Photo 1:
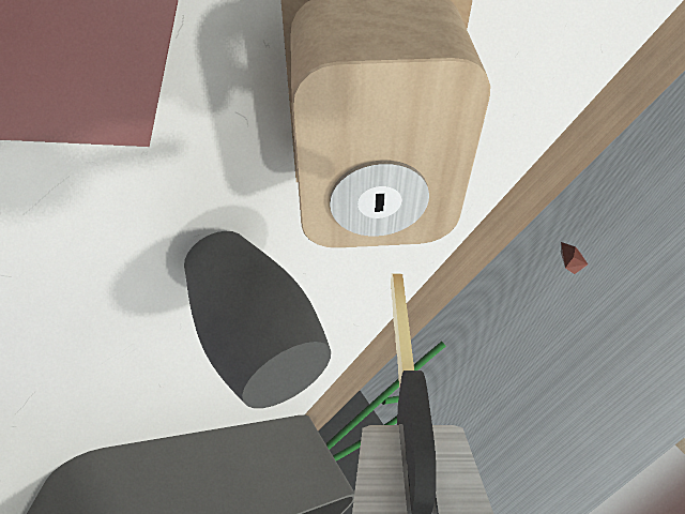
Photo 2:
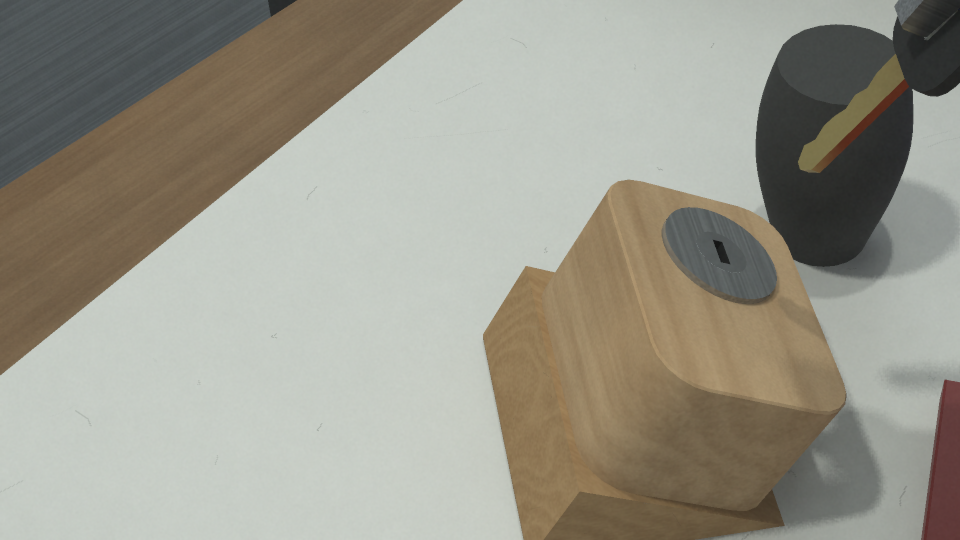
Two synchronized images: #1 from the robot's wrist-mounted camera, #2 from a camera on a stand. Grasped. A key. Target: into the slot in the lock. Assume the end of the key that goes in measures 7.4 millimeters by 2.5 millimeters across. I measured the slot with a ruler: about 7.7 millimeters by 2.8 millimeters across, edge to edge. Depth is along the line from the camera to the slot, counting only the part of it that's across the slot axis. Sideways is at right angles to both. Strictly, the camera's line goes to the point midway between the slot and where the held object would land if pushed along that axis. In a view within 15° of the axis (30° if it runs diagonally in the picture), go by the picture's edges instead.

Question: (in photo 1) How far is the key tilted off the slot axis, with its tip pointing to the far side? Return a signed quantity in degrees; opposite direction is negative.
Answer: 8
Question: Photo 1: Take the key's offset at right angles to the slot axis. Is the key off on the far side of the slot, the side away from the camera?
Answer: No
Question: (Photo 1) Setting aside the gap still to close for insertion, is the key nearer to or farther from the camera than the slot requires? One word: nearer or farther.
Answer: nearer
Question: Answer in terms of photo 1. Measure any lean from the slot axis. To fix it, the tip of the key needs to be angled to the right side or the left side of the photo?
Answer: It needs to be angled to the left side.
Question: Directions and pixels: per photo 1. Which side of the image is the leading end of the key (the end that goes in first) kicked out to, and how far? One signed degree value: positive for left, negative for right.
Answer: -3°
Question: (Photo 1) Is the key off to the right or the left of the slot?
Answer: It's off to the right.
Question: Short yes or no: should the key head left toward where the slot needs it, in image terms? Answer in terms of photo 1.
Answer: Yes
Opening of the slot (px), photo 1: [379, 202]
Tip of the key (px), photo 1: [395, 276]
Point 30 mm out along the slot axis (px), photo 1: [392, 281]
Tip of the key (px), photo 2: [803, 167]
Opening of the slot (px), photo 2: [721, 252]
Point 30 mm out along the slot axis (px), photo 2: [789, 159]
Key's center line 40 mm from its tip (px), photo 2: [926, 46]
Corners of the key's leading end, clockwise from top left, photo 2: [797, 161], [806, 164], [808, 172], [800, 169]
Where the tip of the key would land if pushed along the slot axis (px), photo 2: [727, 269]
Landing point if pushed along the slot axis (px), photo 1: [380, 188]
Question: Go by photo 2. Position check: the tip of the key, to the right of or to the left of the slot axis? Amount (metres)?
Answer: Right, 0.0036 m
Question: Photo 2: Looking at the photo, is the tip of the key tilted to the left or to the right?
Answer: To the left.
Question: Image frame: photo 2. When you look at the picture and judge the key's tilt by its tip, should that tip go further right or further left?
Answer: The tip should go further right.
